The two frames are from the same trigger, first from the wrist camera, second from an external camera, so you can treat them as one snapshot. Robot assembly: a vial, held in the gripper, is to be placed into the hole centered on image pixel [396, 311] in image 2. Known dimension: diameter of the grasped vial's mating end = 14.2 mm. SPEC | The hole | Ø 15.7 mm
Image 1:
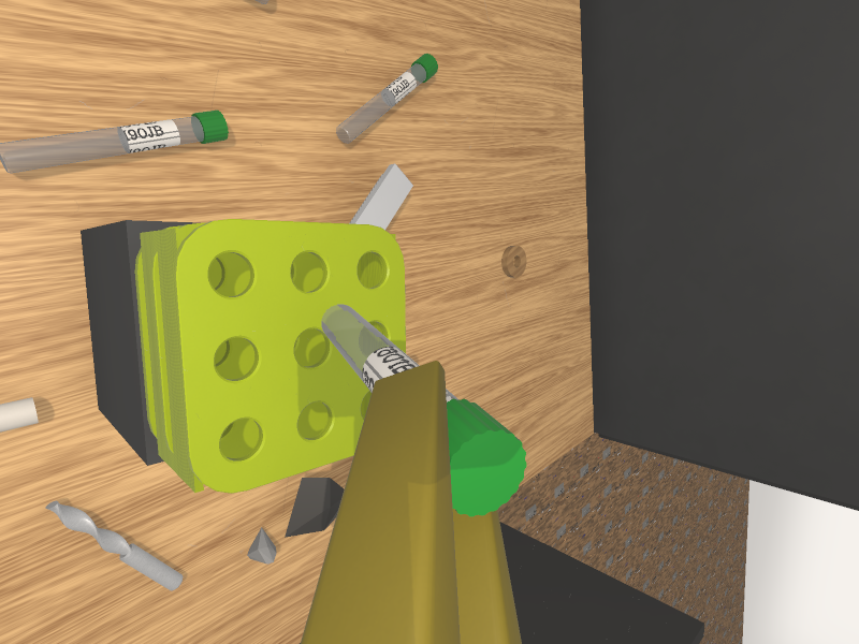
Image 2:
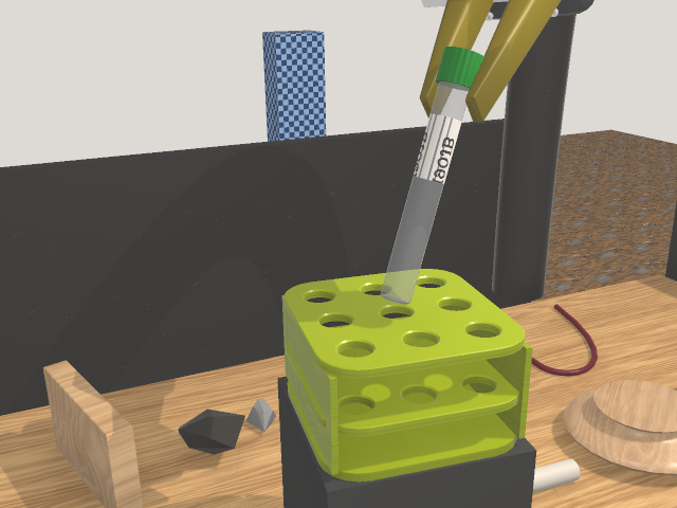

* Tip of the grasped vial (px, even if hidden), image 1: (339, 321)
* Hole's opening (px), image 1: (313, 348)
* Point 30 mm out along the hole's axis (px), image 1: (356, 359)
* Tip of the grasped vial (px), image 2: (395, 299)
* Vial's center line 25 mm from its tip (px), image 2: (409, 247)
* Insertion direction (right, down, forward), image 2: [0.01, 0.94, 0.35]
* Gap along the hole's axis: 0.0114 m
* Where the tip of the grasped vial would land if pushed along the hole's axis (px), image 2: (394, 322)
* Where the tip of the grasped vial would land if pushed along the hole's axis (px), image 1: (323, 319)
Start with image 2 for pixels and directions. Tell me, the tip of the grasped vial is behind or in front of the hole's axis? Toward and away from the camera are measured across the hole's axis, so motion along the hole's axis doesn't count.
In front
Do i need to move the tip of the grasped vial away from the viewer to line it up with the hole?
Yes
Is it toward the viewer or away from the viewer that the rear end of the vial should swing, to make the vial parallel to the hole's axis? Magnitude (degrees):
14 degrees toward
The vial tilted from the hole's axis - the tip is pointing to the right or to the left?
Left
